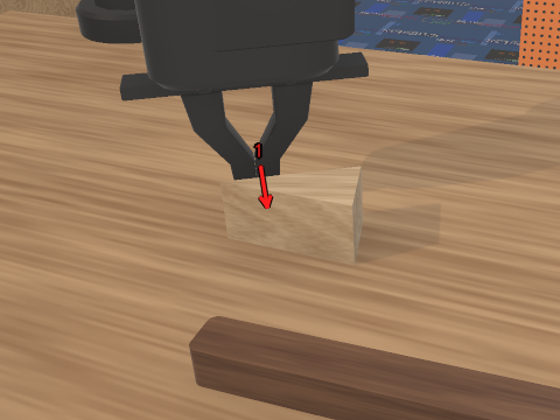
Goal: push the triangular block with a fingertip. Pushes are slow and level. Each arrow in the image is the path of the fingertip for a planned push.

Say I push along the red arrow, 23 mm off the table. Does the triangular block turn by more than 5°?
Yes.
